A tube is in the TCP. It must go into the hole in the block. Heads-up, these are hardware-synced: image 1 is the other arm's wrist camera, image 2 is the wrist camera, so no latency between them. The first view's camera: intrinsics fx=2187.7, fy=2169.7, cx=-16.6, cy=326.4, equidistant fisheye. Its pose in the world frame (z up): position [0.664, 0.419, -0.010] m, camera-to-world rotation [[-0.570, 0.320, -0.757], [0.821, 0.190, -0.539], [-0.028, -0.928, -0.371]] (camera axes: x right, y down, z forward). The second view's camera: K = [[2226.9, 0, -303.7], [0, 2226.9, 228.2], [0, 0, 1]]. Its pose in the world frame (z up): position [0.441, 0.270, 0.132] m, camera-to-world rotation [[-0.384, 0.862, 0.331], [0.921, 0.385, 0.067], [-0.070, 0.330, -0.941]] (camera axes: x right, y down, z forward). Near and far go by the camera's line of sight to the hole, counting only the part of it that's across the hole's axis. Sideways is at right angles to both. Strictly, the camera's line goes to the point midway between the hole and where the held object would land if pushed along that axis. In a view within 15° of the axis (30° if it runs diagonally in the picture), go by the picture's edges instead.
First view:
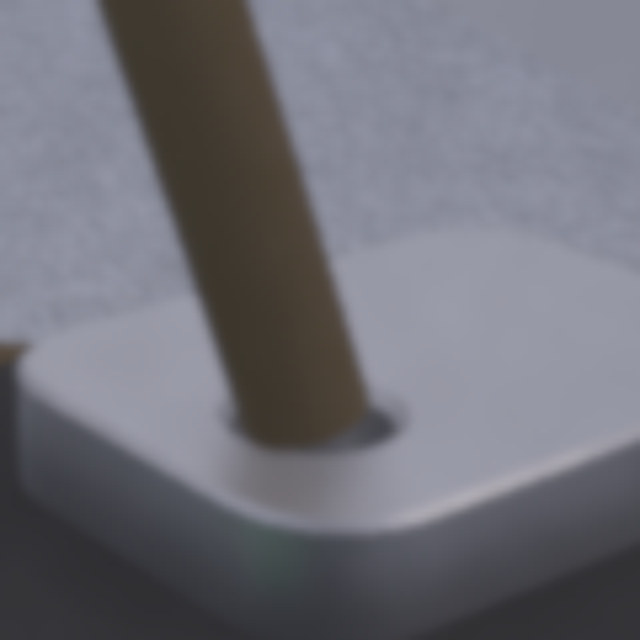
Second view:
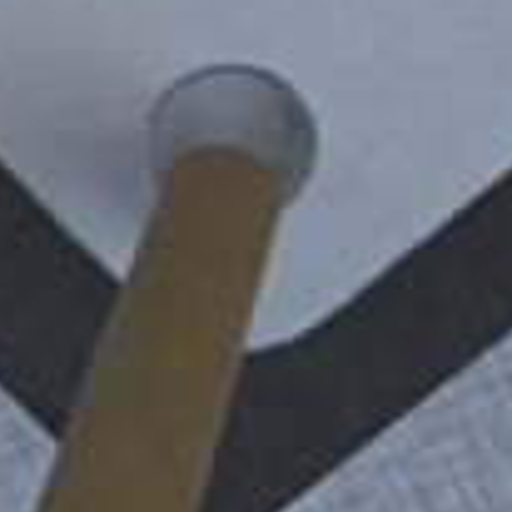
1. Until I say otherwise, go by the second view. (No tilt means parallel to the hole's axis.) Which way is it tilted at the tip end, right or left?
right
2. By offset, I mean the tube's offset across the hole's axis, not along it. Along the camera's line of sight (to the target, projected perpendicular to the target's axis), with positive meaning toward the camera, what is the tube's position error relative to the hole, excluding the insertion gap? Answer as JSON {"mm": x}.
{"mm": -4}
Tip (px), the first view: (305, 412)
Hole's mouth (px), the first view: (313, 413)
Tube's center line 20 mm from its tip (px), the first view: (248, 231)
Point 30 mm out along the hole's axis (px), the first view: (321, 116)
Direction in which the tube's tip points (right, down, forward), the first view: [0.33, 0.84, 0.43]
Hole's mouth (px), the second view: (226, 150)
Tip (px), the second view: (221, 198)
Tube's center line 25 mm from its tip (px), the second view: (183, 311)
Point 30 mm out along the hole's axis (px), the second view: (275, 245)
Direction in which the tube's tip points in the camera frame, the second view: [0.34, -0.45, 0.83]
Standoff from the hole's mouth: 2 mm
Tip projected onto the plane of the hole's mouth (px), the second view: (218, 192)
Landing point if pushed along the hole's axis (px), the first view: (305, 433)
